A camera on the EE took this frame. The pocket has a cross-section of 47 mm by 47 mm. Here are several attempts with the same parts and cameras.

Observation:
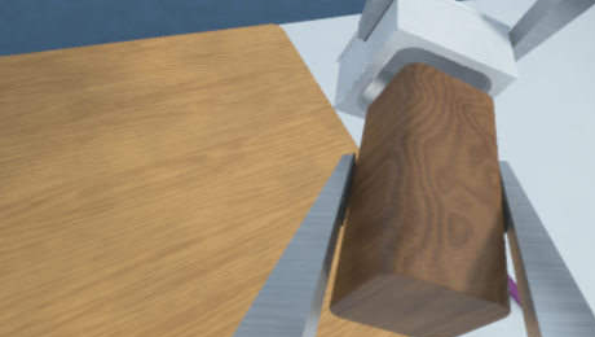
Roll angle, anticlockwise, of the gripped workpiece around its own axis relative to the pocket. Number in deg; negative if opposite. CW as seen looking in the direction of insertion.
0
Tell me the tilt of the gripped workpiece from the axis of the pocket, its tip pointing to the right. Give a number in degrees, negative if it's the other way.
5
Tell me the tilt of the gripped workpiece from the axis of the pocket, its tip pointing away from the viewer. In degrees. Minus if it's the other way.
3
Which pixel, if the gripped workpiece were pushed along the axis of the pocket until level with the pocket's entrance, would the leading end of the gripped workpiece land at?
[428, 91]

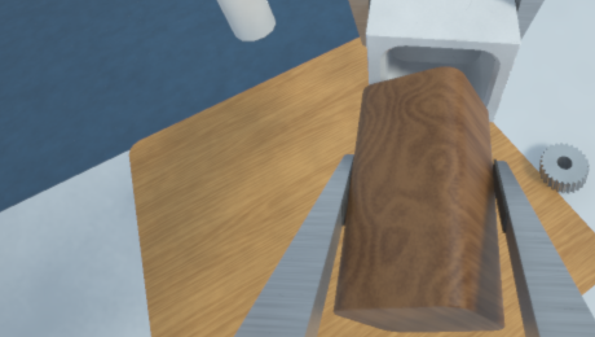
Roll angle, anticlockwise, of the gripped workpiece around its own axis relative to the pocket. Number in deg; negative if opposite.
28
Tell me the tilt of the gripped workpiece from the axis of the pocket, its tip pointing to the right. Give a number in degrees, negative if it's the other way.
0
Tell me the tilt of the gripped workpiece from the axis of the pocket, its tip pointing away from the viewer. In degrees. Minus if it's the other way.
-1
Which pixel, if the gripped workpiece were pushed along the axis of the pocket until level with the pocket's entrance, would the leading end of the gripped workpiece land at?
[427, 83]

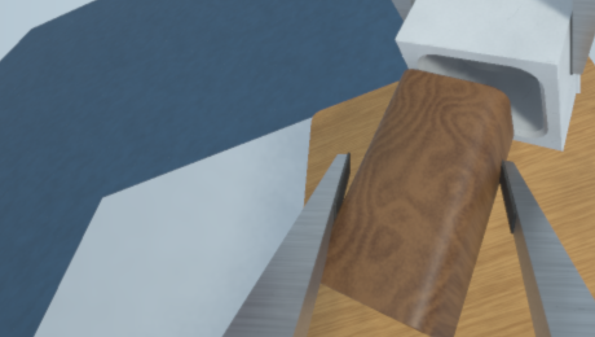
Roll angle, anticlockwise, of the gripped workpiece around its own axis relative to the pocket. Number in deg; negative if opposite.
-3
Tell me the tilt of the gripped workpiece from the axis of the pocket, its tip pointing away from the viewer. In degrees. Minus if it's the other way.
-3
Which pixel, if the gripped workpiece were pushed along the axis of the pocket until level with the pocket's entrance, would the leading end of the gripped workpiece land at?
[461, 100]

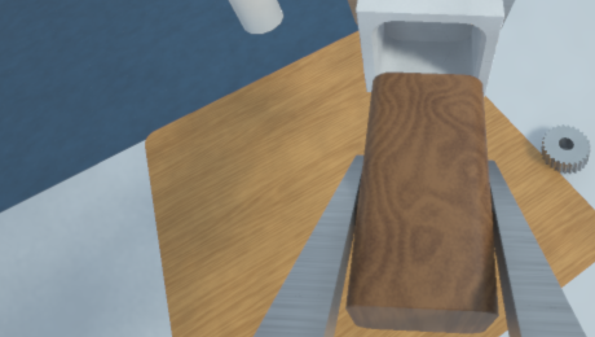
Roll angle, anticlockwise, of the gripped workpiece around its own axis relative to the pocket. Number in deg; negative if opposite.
0
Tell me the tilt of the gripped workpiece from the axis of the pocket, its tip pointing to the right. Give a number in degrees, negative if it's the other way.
0
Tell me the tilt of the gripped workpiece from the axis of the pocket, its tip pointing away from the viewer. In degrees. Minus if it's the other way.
0
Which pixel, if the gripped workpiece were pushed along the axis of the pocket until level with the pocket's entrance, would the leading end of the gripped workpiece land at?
[427, 58]

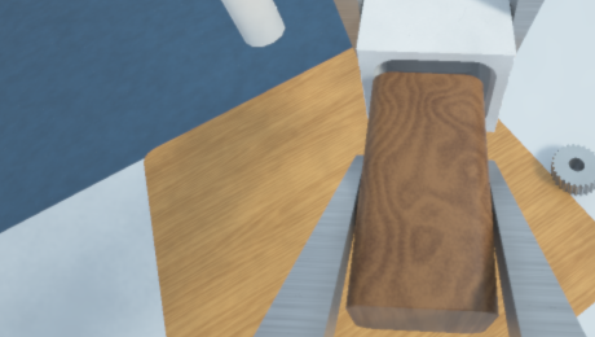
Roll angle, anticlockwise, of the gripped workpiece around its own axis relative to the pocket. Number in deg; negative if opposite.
-1
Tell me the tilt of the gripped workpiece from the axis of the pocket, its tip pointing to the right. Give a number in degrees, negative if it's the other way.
0
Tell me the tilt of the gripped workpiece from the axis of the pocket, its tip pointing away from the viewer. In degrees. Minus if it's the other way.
0
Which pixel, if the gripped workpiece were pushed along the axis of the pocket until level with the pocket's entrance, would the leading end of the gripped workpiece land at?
[426, 95]
